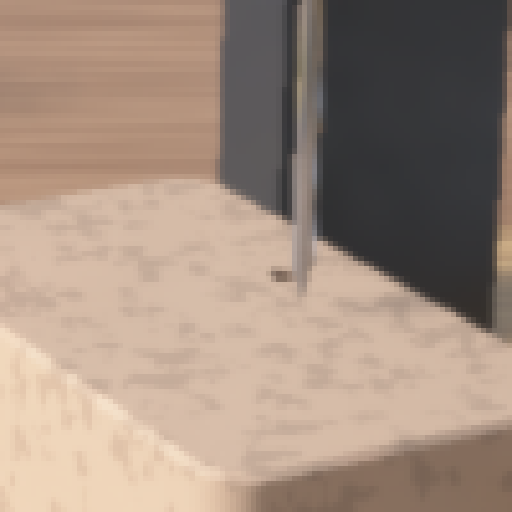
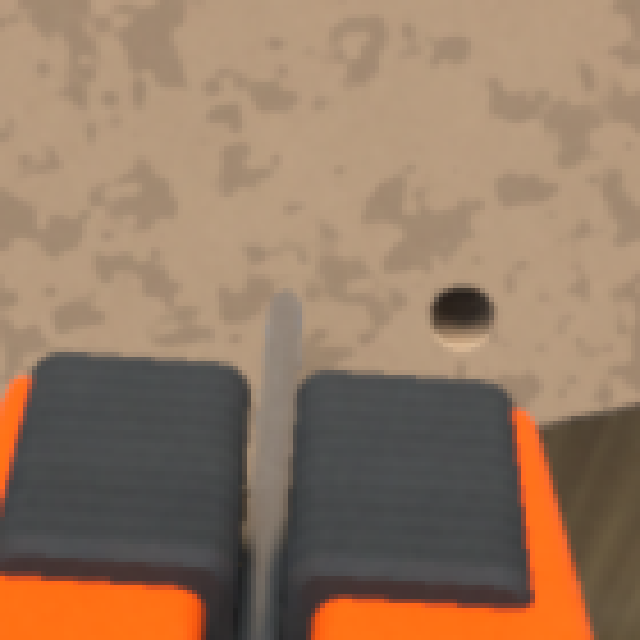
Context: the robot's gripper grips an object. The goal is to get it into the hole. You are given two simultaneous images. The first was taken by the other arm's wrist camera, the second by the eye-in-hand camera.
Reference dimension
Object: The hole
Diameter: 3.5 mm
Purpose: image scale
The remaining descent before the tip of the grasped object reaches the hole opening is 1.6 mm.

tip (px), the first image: [301, 296]
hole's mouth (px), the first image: [289, 274]
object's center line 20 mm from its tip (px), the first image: [309, 71]
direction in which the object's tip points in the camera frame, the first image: [-0.07, 0.92, 0.38]
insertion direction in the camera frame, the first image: [-0.06, 0.93, 0.37]
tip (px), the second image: [286, 290]
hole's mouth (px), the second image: [462, 317]
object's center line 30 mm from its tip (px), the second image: [266, 531]
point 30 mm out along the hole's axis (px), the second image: [491, 560]
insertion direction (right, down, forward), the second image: [0.00, -0.48, 0.88]
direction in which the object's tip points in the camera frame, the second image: [0.00, -0.48, 0.88]
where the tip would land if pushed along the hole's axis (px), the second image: [287, 279]
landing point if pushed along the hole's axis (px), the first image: [301, 314]
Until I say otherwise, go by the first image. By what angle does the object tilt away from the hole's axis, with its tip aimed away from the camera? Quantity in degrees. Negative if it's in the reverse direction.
1
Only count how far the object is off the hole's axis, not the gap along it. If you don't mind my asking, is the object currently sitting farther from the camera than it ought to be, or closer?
closer
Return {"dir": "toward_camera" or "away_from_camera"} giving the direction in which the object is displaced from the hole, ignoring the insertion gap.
{"dir": "toward_camera"}
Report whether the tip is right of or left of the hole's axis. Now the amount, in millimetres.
right, 1.1 mm
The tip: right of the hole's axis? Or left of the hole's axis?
right
